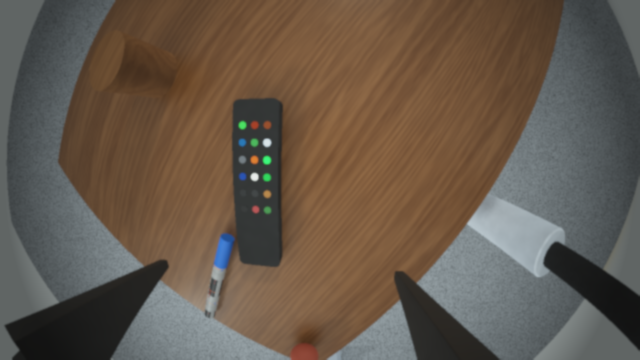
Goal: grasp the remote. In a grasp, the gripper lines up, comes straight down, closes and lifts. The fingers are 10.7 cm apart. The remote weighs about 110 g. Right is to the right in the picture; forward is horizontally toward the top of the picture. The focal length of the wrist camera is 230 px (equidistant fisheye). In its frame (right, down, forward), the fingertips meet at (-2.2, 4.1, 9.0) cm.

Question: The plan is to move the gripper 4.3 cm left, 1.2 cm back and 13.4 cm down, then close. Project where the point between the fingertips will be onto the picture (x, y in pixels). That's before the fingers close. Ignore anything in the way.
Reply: (258, 205)

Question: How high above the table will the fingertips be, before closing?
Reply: 0.8 cm

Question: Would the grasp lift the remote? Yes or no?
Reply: Yes

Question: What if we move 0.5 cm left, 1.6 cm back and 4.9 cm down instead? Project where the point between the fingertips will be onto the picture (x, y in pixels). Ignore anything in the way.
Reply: (280, 251)

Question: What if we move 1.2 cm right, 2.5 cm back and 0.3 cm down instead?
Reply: (299, 314)

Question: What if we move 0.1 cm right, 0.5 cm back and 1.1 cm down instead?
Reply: (278, 271)

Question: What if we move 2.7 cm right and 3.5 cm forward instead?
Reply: (334, 200)

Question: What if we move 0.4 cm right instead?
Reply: (277, 276)

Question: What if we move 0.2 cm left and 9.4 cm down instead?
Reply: (292, 207)

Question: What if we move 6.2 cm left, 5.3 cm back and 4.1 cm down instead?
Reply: (207, 293)
